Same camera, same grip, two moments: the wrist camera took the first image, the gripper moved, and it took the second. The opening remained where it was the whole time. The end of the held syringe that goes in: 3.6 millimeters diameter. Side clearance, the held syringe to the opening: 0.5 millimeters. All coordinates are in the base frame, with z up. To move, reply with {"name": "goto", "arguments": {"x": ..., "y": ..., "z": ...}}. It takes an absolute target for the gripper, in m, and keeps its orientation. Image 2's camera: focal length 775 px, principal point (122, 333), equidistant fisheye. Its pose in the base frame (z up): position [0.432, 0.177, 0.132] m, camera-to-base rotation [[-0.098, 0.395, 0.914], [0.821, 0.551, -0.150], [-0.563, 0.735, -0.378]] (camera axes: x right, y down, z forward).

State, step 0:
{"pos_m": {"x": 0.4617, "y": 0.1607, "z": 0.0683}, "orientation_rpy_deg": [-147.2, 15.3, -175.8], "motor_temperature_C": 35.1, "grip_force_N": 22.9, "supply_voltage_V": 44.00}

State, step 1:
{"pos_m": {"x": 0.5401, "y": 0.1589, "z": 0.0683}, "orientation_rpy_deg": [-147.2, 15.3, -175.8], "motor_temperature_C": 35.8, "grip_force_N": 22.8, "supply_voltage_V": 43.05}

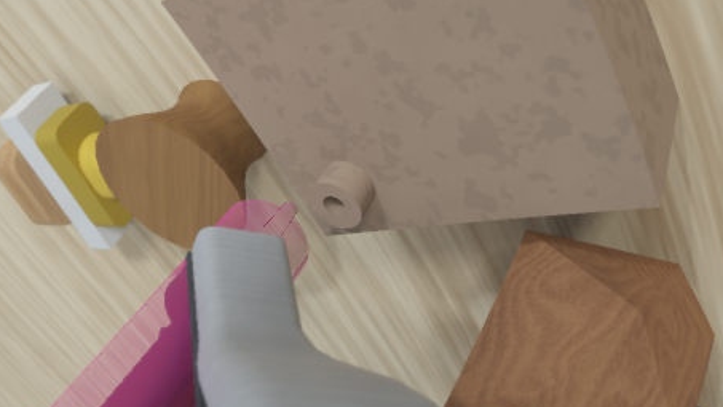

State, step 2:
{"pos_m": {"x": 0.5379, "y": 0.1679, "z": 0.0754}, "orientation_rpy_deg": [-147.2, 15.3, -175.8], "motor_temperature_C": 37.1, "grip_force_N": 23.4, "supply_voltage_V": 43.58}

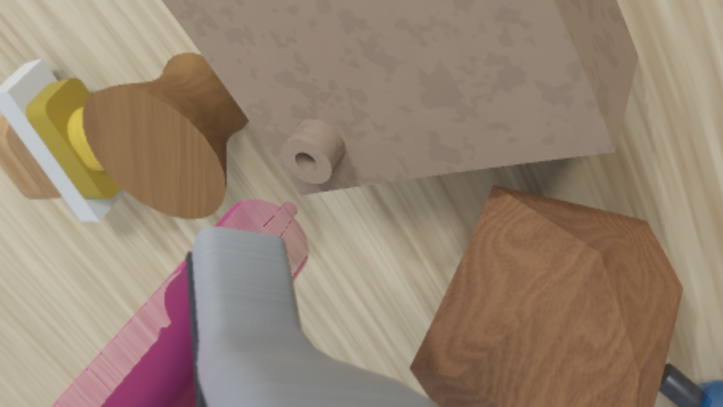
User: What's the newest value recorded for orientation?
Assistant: [-147.2, 15.3, -175.8]
